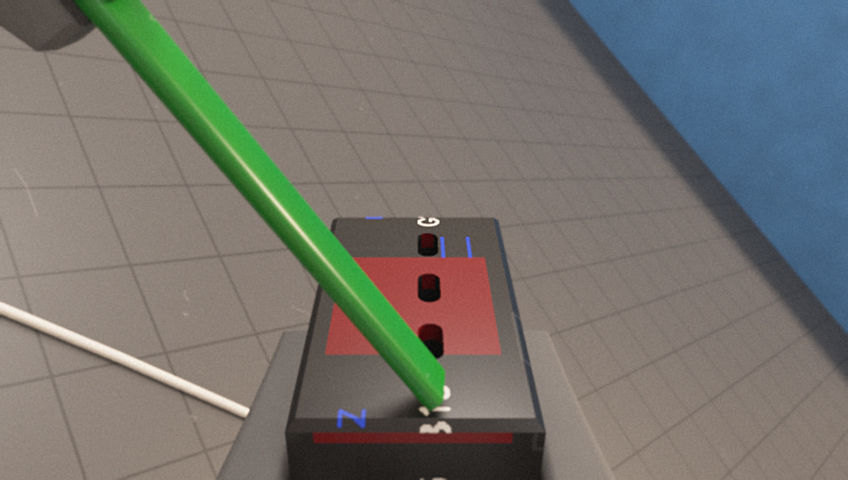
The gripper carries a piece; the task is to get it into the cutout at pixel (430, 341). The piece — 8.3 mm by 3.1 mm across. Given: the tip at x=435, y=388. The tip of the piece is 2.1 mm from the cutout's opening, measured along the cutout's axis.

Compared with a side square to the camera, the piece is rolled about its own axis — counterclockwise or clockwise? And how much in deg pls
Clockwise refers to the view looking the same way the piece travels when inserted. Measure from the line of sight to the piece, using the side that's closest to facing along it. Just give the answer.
Clockwise, 27 deg
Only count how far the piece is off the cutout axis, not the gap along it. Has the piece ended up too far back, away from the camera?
No
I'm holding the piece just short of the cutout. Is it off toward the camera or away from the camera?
It's off toward the camera.
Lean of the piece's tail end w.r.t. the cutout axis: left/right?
Left
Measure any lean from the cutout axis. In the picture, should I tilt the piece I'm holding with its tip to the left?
Yes
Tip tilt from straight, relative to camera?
2° toward the camera.
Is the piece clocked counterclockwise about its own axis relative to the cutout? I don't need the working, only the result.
No
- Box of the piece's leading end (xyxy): [425, 368, 444, 410]
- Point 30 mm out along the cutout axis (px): x=433, y=168
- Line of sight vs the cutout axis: 52 deg
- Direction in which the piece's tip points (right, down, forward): [0.57, 0.74, 0.36]
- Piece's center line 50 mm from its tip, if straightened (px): x=442, y=26
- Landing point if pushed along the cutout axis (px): x=435, y=400
